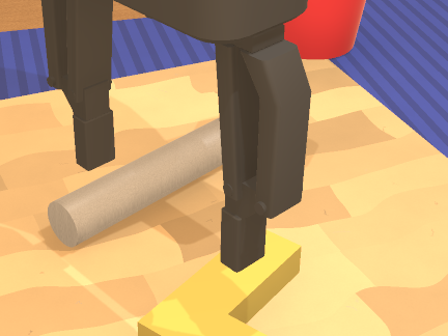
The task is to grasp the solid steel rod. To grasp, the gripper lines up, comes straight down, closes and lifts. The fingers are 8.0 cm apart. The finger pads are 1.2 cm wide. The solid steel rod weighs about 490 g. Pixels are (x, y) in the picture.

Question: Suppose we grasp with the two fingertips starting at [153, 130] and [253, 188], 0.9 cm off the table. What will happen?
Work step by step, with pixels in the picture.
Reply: Way in: clear.
The fingers overlap it by 1.6 cm from their tips.
Width at the pads: 2.4 cm
Once gripped, the pads press on it head-on.
Weight: about 490 g
Center of mass: [163, 171], 2.7 cm horizontally from the middle of where it's gripped
The pads can hold that.
Answer: It's held firmly, and lifts cleanly.
